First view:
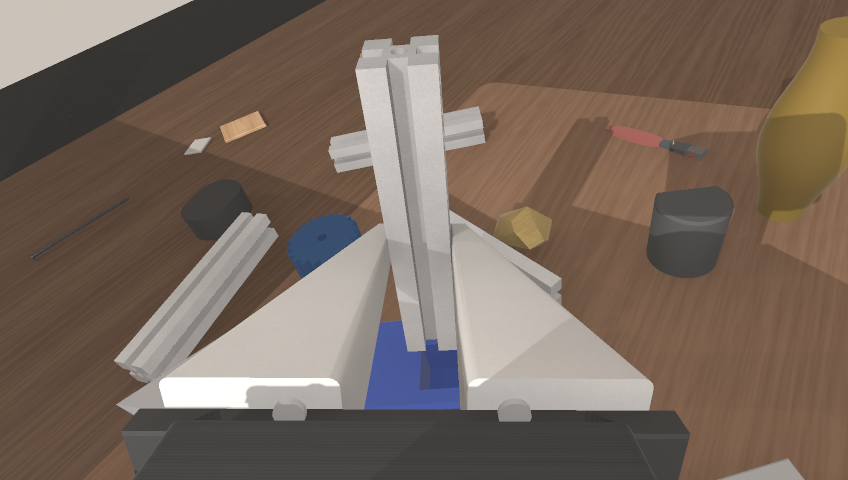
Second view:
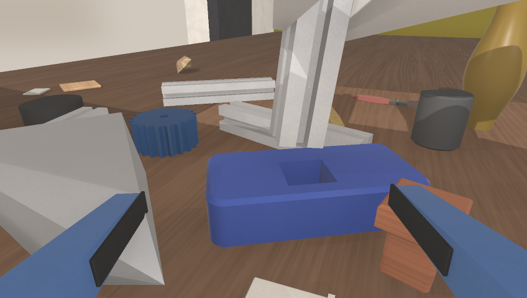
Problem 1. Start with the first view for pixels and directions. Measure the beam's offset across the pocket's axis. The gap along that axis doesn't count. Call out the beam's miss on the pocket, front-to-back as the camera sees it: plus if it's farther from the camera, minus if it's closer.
+9.8 mm
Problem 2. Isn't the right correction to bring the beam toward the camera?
Yes
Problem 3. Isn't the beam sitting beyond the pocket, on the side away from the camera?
Yes
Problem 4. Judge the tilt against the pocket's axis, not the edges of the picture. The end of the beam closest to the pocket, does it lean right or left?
It leans left.
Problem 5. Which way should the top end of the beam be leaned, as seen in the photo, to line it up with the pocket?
Left
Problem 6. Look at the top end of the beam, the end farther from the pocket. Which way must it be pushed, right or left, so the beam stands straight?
Left
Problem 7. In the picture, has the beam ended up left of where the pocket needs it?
Yes
